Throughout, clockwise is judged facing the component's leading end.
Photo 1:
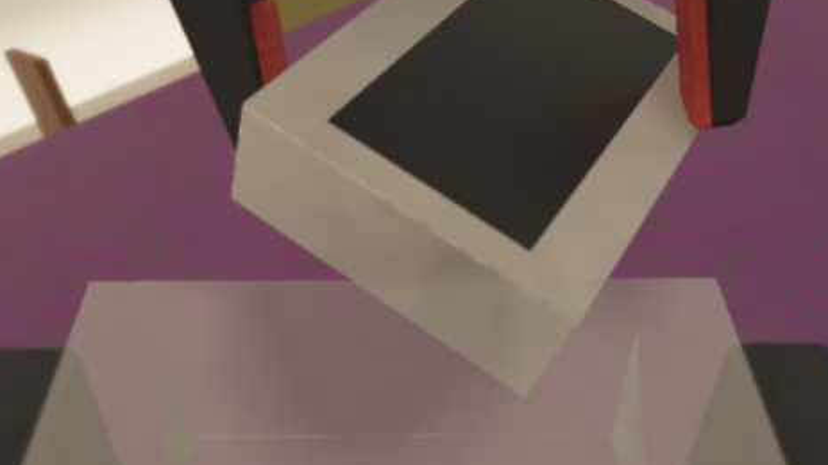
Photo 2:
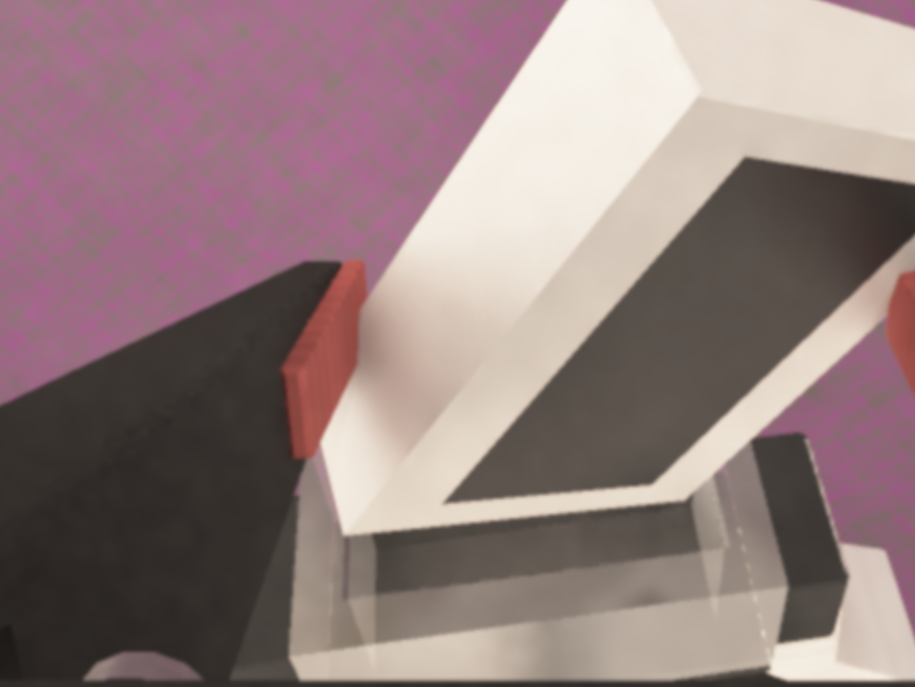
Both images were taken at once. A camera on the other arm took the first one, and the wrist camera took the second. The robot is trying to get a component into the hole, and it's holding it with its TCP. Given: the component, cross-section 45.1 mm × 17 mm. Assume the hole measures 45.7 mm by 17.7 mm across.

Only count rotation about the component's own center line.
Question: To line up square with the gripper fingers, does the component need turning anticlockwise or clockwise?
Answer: anticlockwise
